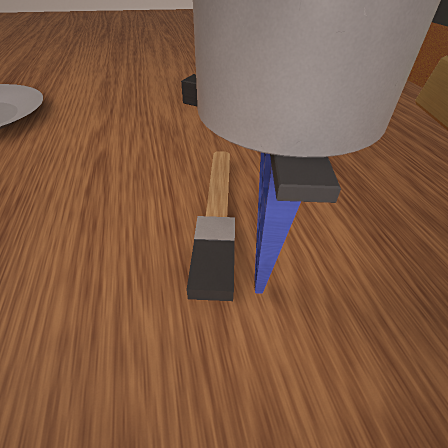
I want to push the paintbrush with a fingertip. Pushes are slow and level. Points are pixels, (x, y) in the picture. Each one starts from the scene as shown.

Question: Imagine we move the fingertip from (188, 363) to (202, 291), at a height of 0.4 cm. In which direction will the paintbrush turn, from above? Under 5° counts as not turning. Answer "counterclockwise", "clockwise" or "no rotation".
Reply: no rotation

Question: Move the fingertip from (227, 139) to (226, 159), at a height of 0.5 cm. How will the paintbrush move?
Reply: It slides along with almost no turn.

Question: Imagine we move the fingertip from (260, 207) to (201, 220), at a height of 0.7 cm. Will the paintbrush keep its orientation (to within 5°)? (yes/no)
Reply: yes
